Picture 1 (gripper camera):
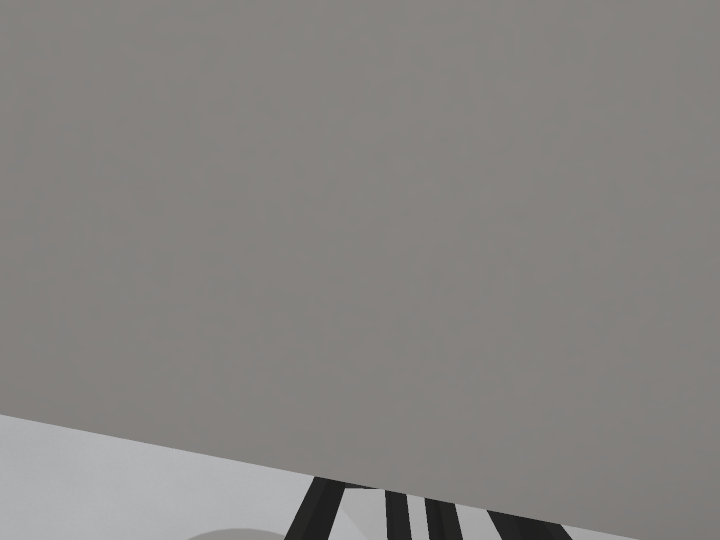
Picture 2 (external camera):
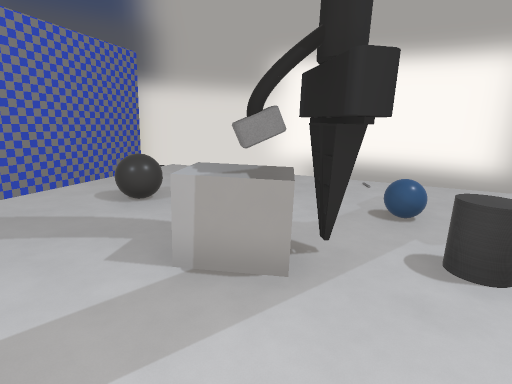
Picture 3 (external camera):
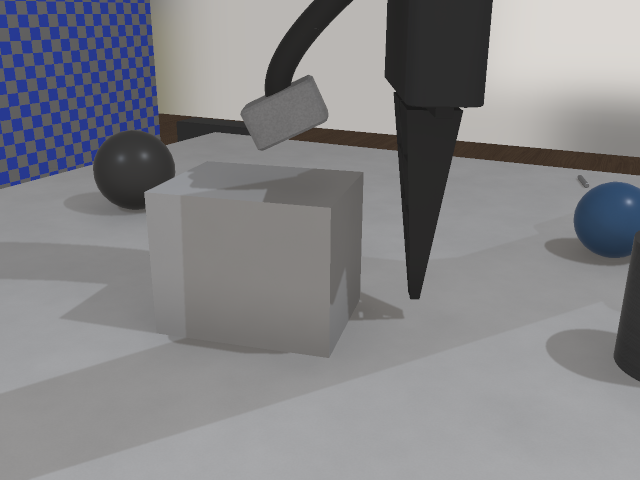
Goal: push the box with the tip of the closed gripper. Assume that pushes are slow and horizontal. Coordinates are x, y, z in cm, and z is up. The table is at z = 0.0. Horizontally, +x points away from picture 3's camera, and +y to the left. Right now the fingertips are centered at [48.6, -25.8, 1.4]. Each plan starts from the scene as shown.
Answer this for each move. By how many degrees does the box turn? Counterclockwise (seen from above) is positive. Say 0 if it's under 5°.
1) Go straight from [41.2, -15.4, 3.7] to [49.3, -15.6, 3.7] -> -19
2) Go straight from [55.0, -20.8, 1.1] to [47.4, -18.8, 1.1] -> -48
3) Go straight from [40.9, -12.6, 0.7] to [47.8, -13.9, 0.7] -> -34
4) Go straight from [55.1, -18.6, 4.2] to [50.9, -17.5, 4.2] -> 0
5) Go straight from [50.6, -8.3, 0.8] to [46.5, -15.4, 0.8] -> 20
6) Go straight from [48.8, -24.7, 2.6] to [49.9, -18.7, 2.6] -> 17
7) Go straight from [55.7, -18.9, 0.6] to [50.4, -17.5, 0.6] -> 0
